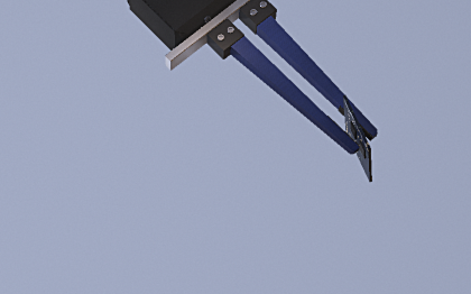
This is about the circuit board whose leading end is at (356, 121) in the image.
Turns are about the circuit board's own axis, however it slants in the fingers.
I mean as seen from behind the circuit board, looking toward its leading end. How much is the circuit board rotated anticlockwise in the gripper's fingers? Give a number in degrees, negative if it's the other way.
22

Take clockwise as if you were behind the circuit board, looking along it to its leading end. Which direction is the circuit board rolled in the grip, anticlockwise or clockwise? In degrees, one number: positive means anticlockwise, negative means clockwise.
22

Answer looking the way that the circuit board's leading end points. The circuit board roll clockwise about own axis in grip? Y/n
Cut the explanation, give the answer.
No
